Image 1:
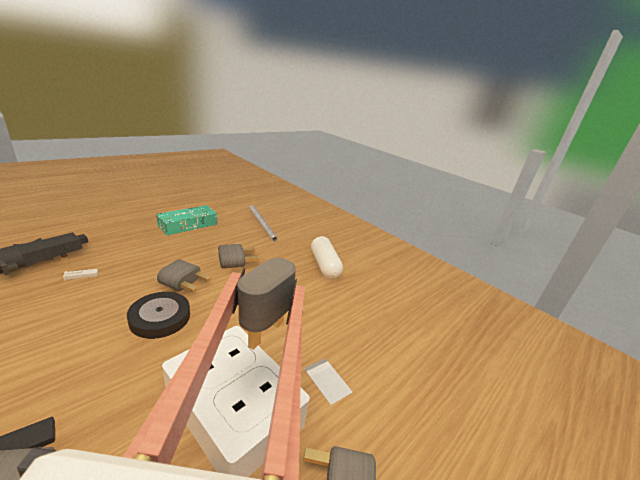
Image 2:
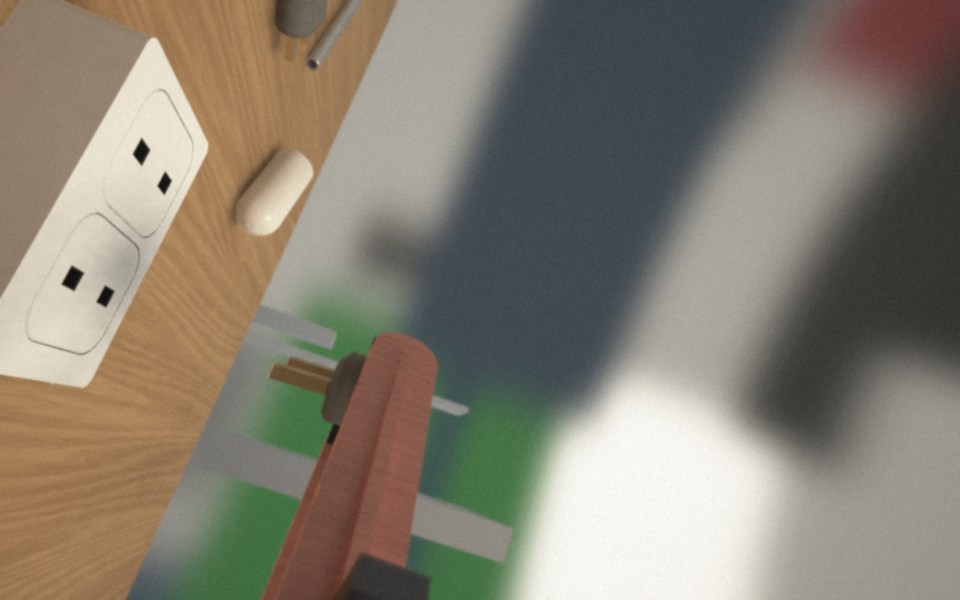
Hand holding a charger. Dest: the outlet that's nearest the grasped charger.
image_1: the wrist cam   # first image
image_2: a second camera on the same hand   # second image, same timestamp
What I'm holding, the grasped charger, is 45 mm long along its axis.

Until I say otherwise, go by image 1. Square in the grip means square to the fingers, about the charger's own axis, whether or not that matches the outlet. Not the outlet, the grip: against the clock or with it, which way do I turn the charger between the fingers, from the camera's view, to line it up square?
against

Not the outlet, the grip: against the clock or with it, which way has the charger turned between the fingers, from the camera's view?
with

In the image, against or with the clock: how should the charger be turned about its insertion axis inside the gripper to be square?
against the clock

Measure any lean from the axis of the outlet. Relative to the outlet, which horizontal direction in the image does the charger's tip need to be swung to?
Left

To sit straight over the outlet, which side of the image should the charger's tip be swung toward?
Left

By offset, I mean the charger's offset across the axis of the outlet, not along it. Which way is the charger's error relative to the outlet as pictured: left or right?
Right

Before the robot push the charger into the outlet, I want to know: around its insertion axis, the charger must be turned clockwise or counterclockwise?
Clockwise

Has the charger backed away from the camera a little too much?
Yes
